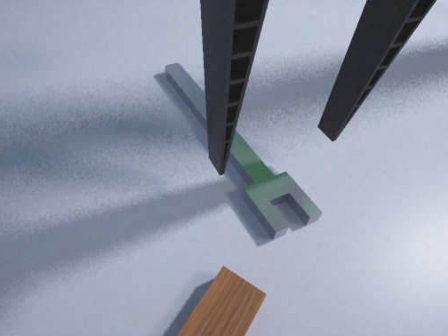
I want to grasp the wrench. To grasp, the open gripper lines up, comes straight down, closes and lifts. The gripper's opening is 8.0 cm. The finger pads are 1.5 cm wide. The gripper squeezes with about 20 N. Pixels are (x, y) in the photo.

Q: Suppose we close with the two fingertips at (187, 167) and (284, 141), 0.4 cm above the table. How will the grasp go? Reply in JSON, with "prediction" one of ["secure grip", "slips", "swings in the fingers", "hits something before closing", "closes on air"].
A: {"prediction": "secure grip"}
